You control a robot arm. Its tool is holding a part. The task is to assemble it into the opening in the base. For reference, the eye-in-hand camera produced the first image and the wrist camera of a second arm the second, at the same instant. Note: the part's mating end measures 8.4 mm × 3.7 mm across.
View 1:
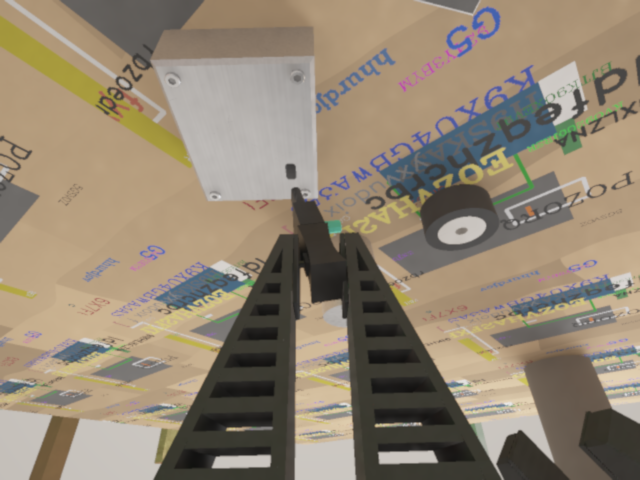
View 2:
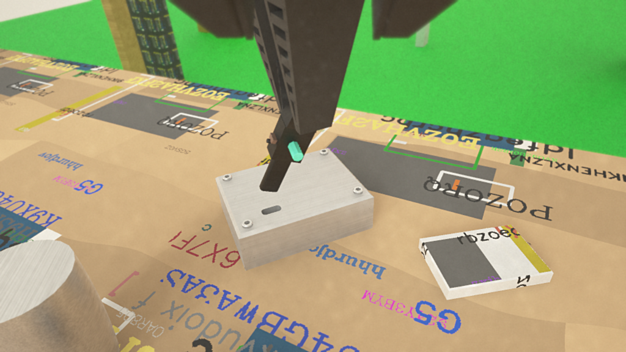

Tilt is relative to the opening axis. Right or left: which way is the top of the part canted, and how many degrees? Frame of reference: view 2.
Right, 25 degrees

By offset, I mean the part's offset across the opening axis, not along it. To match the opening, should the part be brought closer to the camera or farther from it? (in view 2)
Farther

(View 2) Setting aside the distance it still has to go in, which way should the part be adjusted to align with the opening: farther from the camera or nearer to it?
Farther

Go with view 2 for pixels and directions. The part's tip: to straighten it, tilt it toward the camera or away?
Toward, by 7°.
